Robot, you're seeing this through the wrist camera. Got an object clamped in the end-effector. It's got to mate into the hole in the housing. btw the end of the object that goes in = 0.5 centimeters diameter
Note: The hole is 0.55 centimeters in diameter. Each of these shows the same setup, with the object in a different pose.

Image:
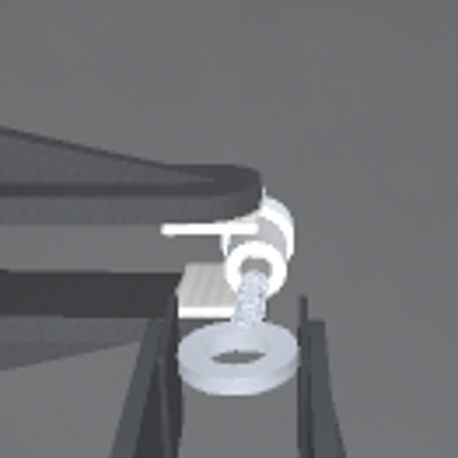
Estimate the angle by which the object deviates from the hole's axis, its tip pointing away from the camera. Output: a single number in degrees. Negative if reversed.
-4

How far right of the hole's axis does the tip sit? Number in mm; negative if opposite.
0

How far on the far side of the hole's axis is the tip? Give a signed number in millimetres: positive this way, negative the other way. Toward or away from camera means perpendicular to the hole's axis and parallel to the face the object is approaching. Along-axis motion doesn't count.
0

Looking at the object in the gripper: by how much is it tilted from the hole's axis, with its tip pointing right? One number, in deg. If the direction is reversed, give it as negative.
4

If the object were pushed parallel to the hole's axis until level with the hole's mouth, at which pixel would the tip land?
(255, 270)

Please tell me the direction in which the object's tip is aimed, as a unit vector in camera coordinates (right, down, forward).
[0.07, -0.21, 0.98]

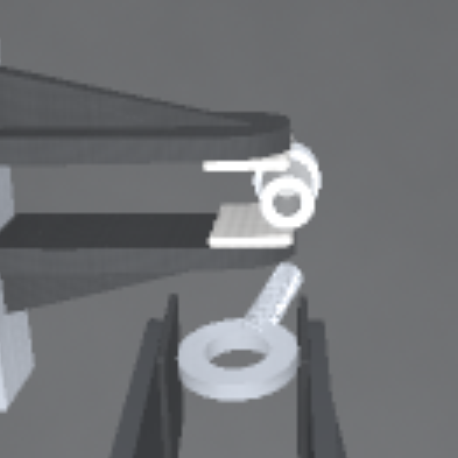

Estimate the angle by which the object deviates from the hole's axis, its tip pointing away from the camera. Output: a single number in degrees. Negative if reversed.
-9

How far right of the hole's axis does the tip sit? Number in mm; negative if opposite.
0

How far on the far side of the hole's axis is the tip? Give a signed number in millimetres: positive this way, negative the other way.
3

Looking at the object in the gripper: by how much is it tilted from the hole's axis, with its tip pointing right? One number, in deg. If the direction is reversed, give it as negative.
17

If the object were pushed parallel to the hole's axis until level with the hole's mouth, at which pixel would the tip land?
(287, 219)

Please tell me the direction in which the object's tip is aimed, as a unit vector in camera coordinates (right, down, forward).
[0.30, -0.28, 0.91]

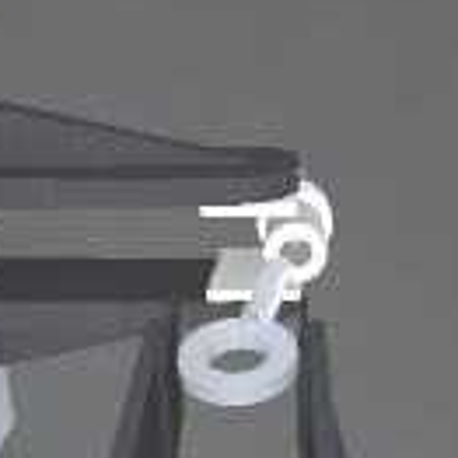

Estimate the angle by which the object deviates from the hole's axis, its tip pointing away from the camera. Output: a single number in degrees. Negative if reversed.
-13

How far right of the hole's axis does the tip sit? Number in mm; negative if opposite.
-3

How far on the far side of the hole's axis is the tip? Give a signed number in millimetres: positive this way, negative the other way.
1

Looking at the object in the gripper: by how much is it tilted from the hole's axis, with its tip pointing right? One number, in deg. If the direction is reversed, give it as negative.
14

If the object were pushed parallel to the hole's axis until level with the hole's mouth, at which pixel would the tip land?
(280, 258)

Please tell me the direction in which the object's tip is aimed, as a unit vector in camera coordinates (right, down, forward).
[0.24, -0.35, 0.91]

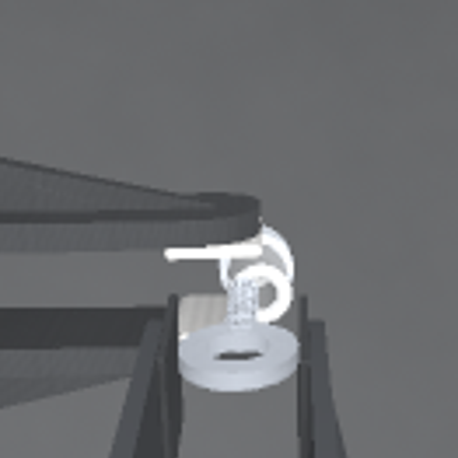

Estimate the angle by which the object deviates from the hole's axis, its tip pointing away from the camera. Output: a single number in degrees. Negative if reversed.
-4

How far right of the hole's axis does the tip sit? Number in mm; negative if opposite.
-3

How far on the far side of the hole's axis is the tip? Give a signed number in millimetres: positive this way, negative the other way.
-2

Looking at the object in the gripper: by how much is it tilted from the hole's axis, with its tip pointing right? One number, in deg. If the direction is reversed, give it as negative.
5

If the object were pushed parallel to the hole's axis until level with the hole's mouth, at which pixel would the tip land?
(244, 288)

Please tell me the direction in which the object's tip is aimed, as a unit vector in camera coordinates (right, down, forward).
[0.00, -0.14, 0.99]

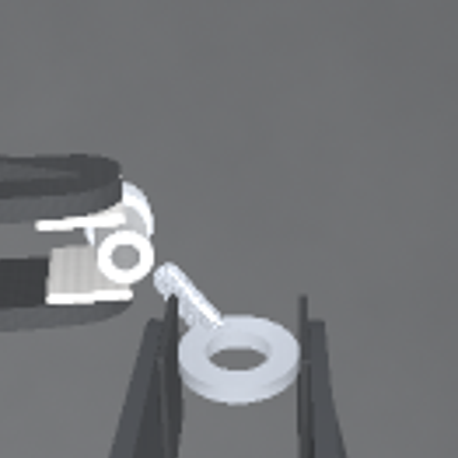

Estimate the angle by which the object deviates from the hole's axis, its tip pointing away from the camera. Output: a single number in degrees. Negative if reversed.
-9

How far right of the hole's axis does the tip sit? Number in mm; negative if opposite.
6

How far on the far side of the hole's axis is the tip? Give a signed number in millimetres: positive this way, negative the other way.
-6

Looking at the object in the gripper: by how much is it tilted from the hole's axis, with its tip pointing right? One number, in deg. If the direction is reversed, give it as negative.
-16

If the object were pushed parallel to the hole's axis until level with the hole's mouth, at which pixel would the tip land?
(151, 223)

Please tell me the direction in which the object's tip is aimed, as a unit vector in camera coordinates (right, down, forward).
[-0.50, -0.30, 0.81]
